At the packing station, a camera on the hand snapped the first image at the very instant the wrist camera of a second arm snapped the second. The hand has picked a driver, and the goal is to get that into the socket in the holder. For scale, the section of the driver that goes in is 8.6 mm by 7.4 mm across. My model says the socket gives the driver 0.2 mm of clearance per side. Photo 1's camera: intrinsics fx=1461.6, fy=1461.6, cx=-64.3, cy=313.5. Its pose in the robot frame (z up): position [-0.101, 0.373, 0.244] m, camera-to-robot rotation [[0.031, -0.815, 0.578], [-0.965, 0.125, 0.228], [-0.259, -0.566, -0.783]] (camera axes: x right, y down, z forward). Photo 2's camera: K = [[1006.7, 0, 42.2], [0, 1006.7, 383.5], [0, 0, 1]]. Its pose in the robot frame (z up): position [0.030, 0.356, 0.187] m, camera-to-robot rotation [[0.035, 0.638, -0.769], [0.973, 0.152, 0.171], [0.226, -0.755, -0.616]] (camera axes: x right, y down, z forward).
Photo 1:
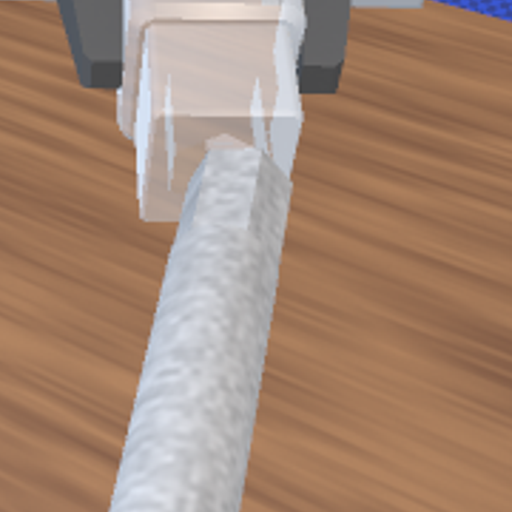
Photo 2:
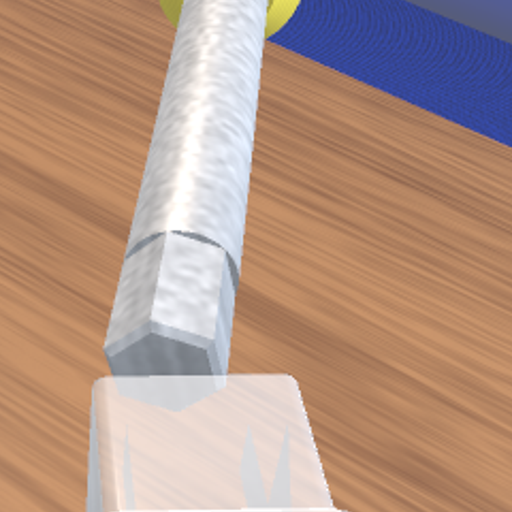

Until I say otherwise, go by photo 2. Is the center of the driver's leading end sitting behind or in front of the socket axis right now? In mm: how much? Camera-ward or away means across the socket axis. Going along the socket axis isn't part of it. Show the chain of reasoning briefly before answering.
Photo 2: tip at [163, 373], socket at [184, 447]
Photo 1: tip at [240, 178], socket at [218, 171]
Let g be the gap along the axis, d the offset away from photo 2's camera, and s the offset to the right in photo 2
s ≈ -0.6 mm
In photo 2 it looks 5.1 mm out along the axis: 0.74 g - 0.67 d = 5.1
In photo 1 it looks 0.8 mm out along the axis: 0.71 g + 0.65 d - 0.27 s = 0.8
Solving: g = 3.9 mm, d = -3.3 mm
Answer: in front, 3.3 mm
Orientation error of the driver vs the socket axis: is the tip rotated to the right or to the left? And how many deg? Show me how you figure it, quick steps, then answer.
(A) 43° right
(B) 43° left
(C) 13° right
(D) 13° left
Tip at [163, 373]
50 mm back along its center line: [221, 26]
If it were straight, that would be at [111, 40]
The difference has a component of 110.6 px to the right
At about 10.02 px/mm, that's 110.6 / 10.02 = 11.0 mm
Its rear end leans asin(11.0 / 50) = 13° that way, so its tip points to the left
Answer: D
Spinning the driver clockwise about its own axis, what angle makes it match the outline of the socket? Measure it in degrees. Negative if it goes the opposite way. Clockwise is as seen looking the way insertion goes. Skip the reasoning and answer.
-17
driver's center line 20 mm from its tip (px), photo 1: [204, 358]
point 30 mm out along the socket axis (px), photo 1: [248, 463]
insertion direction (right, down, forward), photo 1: [0.05, -0.77, 0.63]
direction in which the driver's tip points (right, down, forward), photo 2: [-0.20, 0.70, -0.68]
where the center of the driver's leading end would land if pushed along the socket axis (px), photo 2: [170, 414]
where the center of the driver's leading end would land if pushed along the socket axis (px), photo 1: [237, 146]
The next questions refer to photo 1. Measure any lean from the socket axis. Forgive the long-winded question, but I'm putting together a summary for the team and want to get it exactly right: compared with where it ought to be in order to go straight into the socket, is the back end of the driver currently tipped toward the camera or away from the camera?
Toward
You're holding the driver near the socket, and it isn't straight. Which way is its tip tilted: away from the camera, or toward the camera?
away
